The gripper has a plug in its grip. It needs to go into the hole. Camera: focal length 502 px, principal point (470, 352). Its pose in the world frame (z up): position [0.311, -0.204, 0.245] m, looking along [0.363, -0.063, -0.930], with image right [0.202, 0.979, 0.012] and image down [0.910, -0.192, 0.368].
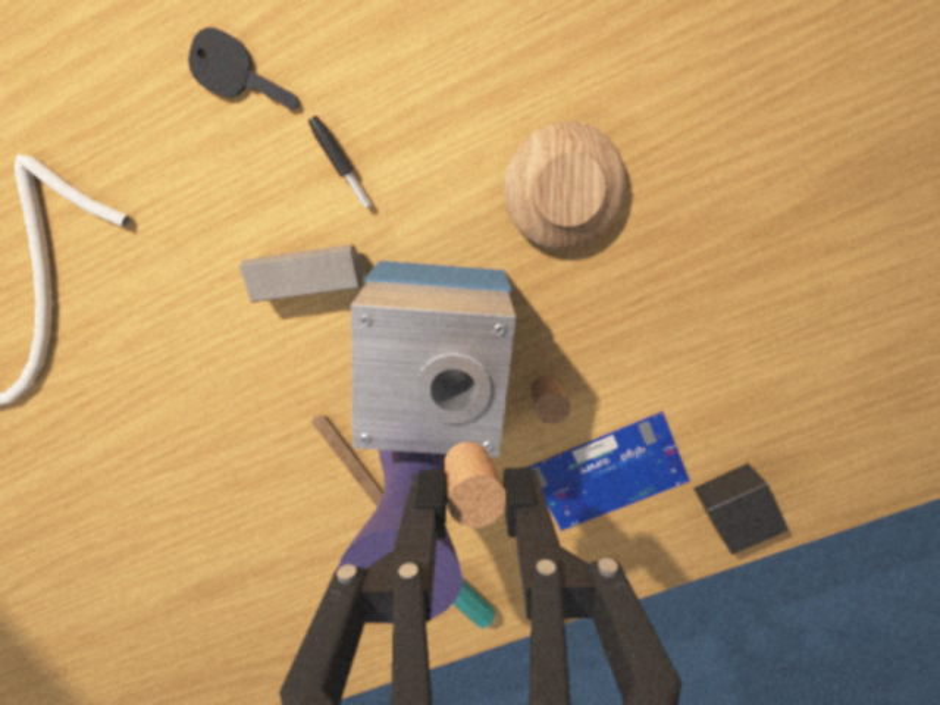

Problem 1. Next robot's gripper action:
Tilt the plug's rear end 7 degrees to the left and 4 degrees away from the viewer, pivoting on its leading end. Move the plug 6 mm to the left and 17 mm toward the viewer. Then push it straight in.
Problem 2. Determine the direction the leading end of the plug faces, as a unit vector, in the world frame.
[0.05, -0.13, -0.99]
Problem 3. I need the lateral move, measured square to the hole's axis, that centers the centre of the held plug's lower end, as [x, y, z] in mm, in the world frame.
[-17.5, -1.8, 0.0]
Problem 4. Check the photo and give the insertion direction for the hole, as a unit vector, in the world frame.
[0.00, 0.00, -1.00]
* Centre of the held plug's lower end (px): (467, 462)
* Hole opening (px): (453, 390)
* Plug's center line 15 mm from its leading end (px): (473, 485)
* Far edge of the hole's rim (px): (453, 411)
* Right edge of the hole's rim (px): (476, 390)
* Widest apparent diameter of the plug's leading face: 45 px
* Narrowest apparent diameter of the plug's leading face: 39 px
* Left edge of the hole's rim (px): (430, 390)
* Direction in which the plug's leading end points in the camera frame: [-0.13, -0.30, 0.95]
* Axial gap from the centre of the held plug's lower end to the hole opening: 25 mm
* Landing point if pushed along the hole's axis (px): (466, 427)
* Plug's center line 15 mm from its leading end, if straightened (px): (467, 488)
